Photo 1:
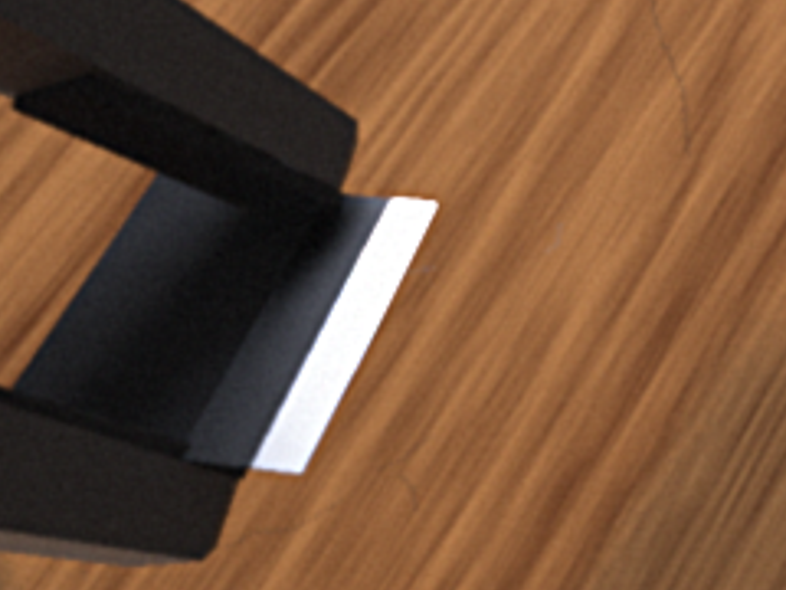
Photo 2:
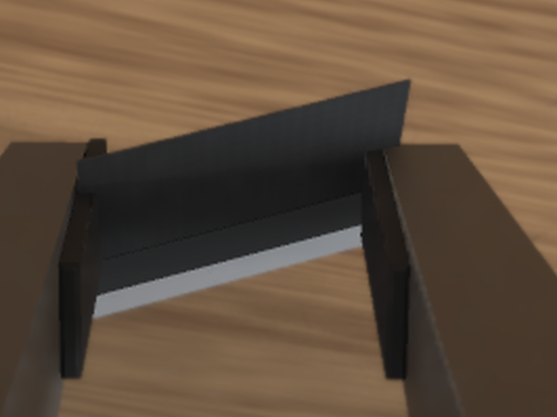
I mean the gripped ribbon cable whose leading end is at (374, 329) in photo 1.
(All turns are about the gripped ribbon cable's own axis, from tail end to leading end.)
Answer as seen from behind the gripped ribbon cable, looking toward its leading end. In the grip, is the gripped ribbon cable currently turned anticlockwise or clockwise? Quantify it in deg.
anticlockwise, 17°

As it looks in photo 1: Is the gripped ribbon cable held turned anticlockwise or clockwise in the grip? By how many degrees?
clockwise, 17°

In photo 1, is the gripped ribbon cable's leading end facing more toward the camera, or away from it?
toward
